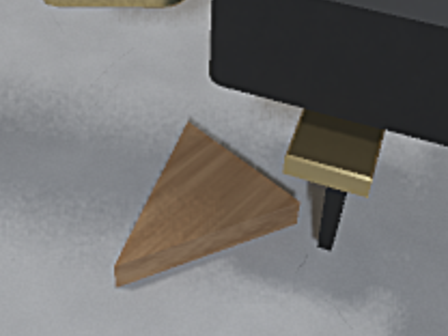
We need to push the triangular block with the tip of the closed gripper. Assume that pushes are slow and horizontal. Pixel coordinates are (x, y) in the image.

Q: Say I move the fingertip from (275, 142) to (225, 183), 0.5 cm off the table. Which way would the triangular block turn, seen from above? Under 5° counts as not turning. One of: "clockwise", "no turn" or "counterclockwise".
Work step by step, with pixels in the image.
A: In the image, it goes mostly left.
The center of mass is at (201, 203).
The push's line passes through the center of mass.
Pushing left, through the center of mass, slides it with almost no turn.
Answer: no turn
